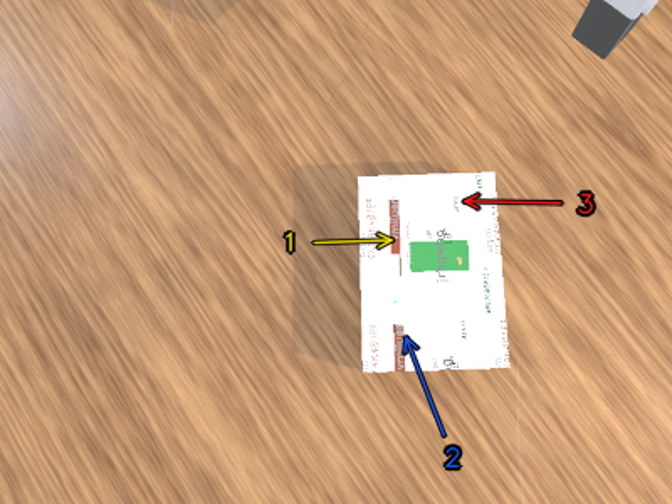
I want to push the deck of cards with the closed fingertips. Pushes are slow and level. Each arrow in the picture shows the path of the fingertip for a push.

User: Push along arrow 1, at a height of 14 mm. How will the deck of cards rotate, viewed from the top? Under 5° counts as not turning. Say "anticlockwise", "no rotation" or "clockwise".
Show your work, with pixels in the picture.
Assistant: The push goes from (313, 242) to (391, 240).
In the picture, it goes mostly right.
The center of mass is at (429, 272).
The push's line passes above the center of mass.
Pushing right, above the center of mass, turns it clockwise.
Answer: clockwise
